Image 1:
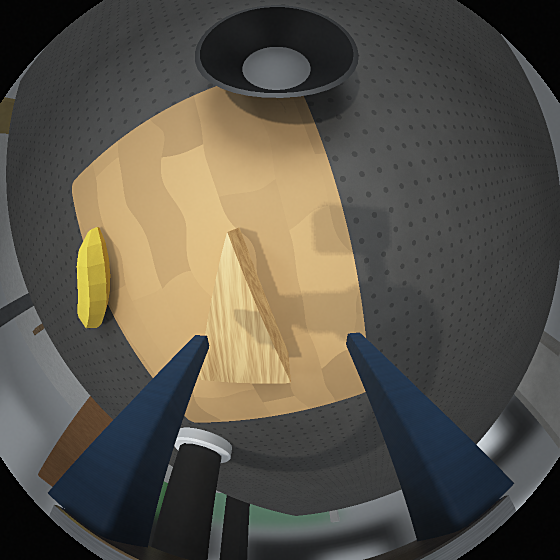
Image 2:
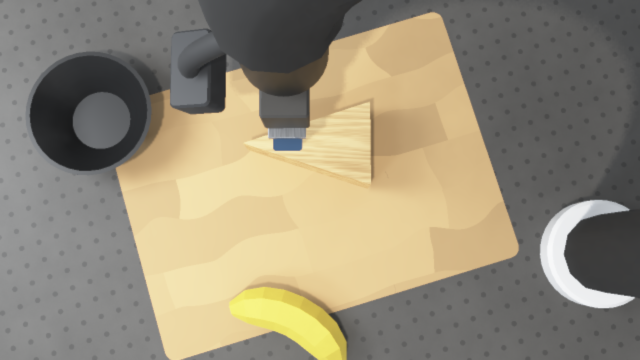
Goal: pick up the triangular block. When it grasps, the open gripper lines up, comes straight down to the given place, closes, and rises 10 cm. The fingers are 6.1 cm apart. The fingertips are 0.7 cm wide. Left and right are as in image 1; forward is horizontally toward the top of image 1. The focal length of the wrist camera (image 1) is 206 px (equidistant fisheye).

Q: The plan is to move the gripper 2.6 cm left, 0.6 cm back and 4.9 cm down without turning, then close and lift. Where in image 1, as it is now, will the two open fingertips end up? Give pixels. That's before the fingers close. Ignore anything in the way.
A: (194, 304) and (283, 304)

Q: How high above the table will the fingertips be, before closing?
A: 2.1 cm

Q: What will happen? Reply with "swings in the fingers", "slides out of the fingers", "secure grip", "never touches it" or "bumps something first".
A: secure grip

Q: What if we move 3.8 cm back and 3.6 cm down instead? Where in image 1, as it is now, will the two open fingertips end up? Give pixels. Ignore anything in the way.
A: (232, 356) and (322, 354)

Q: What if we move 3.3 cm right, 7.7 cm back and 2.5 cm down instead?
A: (281, 404) and (359, 396)

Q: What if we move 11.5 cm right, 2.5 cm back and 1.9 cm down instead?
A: (407, 346) and (462, 334)

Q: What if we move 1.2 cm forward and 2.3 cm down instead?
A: (217, 294) and (336, 293)
